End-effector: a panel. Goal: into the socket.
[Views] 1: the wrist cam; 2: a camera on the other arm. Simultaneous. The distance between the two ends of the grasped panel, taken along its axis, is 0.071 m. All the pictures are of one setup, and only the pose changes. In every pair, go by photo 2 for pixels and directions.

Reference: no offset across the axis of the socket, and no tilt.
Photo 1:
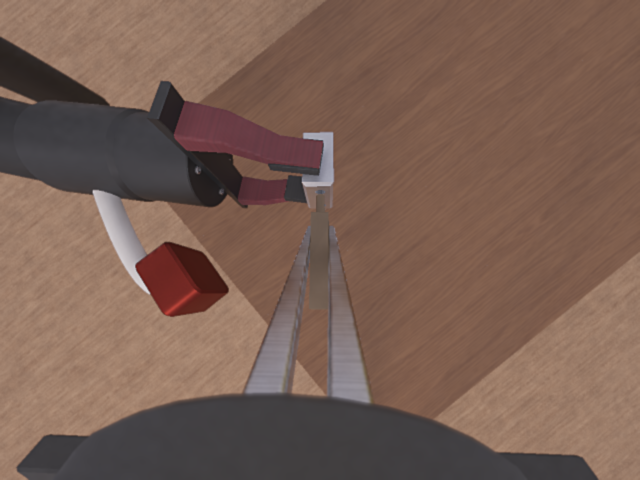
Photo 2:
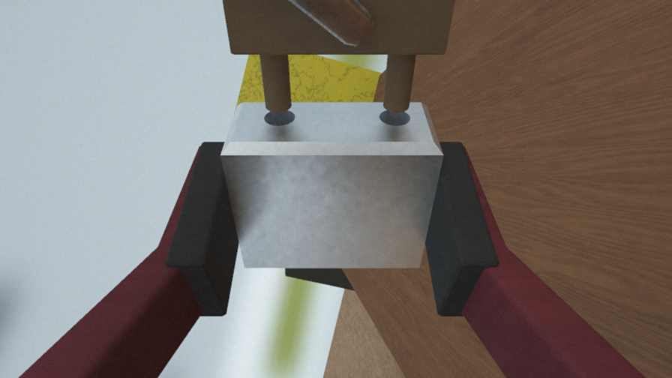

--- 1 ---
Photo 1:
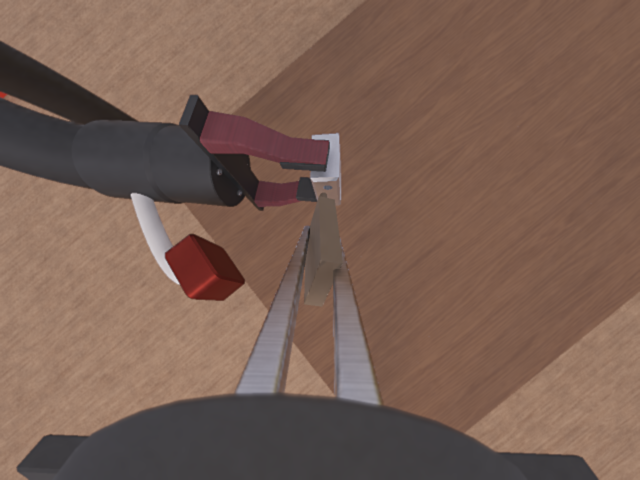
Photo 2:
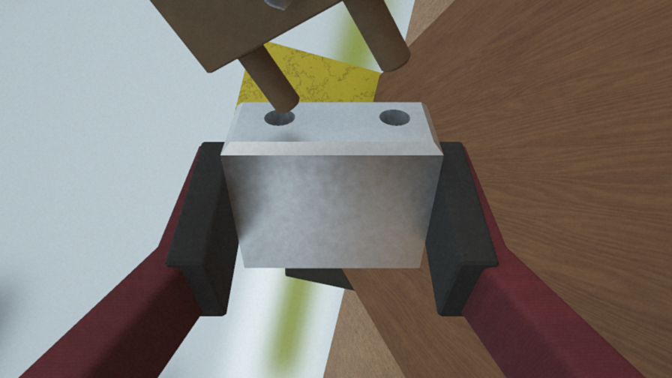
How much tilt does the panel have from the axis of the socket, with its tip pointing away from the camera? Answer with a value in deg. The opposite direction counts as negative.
-6
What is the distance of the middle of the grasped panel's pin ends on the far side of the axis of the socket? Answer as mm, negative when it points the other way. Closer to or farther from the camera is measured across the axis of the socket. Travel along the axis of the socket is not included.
-7.6
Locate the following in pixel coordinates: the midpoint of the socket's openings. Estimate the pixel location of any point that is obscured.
[337, 117]

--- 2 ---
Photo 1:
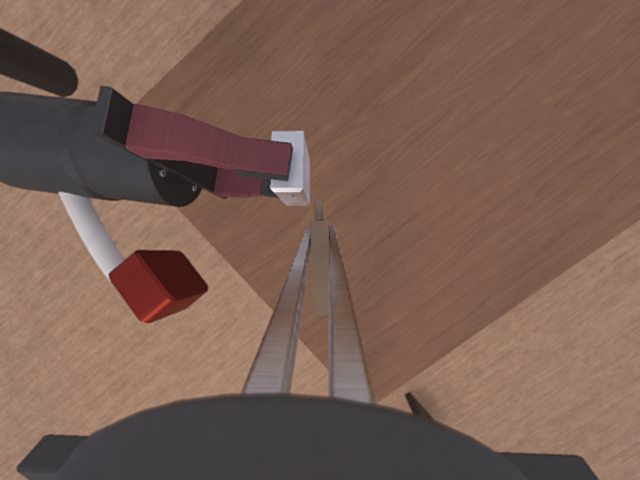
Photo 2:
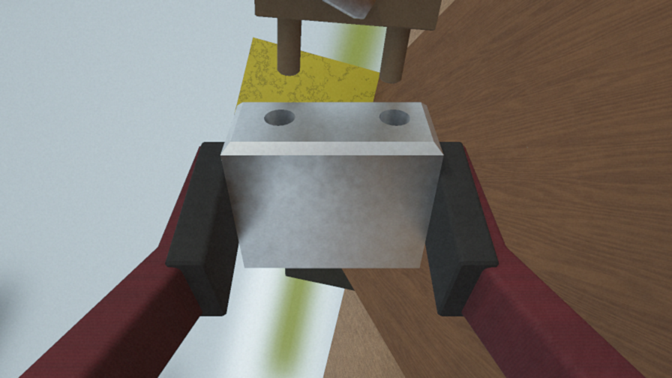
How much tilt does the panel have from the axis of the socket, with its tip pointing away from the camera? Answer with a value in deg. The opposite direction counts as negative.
-3
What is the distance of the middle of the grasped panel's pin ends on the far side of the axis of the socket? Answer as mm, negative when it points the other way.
16.6
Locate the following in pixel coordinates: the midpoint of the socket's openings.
[337, 117]

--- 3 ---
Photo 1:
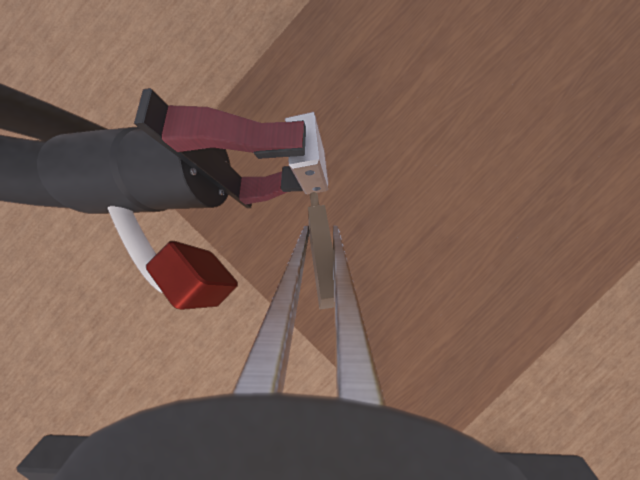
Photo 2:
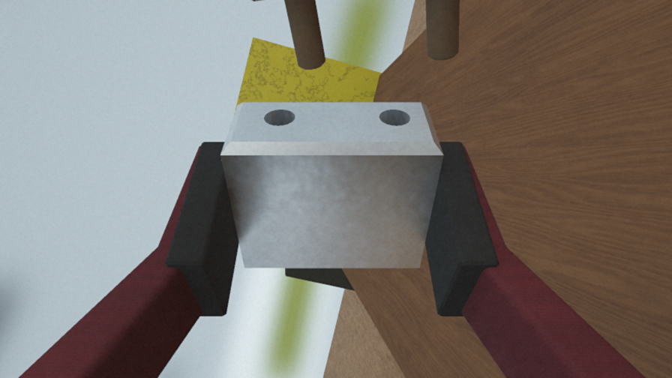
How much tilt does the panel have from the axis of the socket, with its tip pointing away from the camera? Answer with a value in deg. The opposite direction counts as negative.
-4
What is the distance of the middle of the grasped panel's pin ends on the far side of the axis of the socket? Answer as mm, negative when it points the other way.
-2.3
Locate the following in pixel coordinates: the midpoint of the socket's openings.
[337, 117]

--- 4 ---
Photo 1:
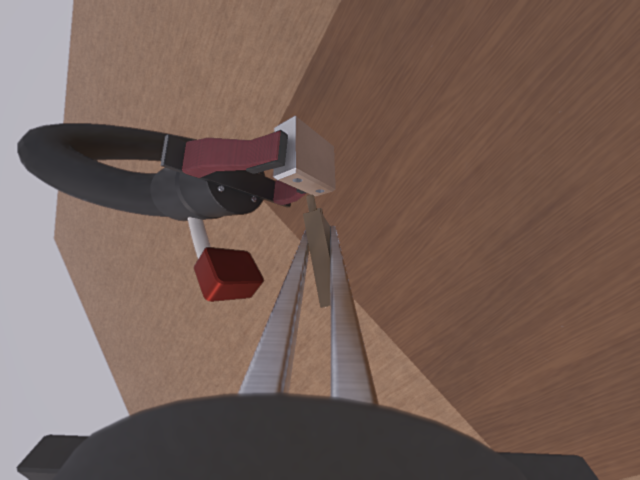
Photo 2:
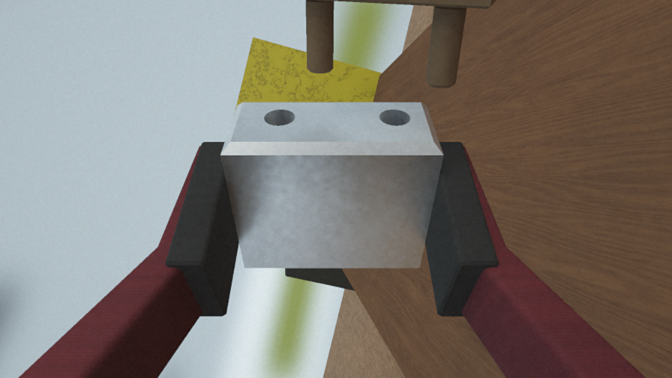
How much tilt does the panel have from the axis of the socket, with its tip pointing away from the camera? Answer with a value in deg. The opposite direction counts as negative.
-12
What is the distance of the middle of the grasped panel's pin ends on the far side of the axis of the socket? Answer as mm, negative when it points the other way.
-1.0
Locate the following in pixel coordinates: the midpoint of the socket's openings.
[337, 117]

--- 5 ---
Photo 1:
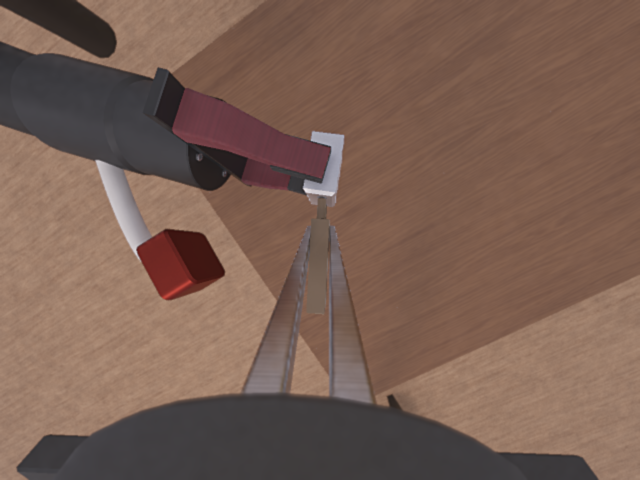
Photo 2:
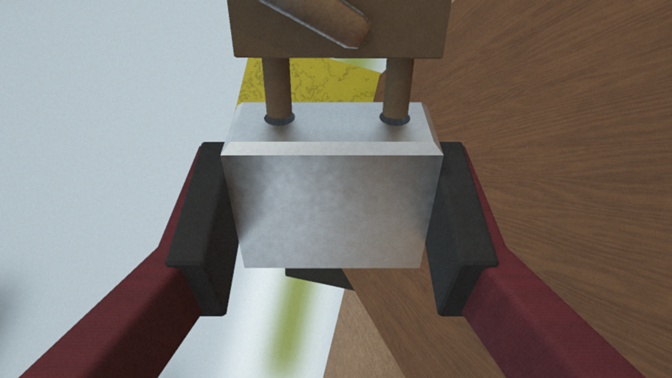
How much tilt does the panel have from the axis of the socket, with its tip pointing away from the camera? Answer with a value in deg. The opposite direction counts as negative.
-6
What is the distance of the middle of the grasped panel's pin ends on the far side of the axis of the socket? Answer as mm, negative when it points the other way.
0.1
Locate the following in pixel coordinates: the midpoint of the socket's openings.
[337, 117]
